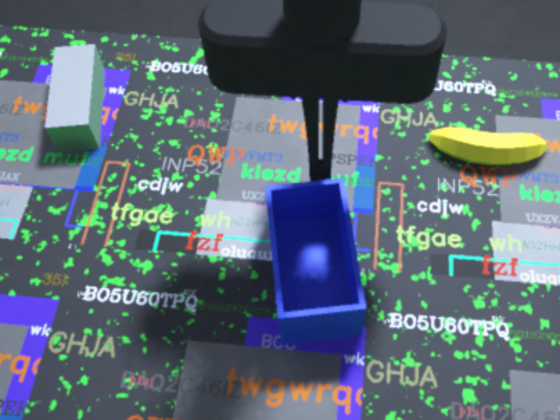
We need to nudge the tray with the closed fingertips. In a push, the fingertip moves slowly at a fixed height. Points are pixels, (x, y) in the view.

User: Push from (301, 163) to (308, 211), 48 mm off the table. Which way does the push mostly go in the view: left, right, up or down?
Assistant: down

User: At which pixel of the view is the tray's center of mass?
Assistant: (313, 263)

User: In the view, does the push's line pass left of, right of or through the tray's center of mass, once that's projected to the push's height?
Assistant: Through it

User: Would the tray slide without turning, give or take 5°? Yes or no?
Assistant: Yes
